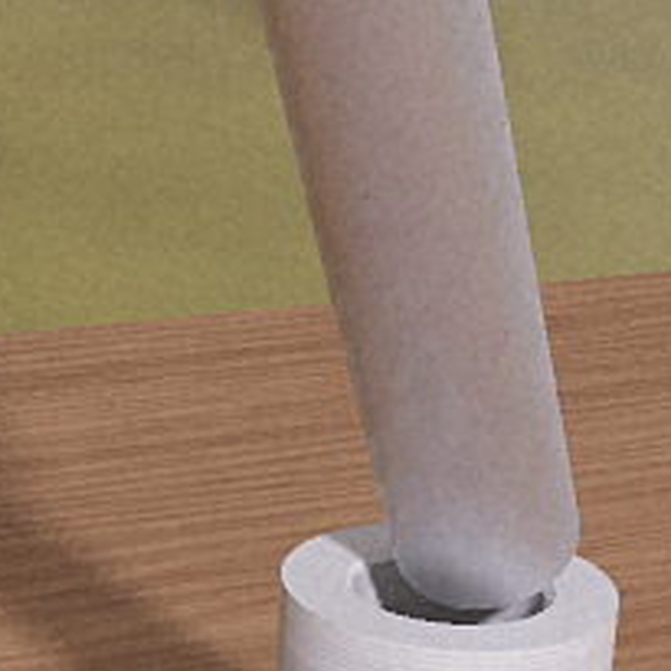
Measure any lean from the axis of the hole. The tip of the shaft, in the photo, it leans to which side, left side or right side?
right
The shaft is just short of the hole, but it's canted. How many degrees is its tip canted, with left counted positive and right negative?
-11°
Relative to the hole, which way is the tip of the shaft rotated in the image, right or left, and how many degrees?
Right, 11 degrees
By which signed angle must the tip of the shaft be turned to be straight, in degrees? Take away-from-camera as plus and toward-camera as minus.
-31°
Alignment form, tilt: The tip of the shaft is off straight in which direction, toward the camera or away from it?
The tip is off straight by 31° away from the camera.
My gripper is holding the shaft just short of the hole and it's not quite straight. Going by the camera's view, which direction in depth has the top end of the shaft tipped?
Toward the camera
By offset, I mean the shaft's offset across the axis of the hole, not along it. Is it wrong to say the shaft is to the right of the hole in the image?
No
